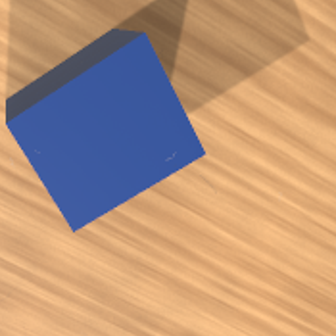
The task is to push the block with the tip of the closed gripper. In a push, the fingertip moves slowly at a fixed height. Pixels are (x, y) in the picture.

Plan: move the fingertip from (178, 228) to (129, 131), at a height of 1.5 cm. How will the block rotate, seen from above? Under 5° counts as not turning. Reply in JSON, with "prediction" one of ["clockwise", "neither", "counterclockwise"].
{"prediction": "counterclockwise"}
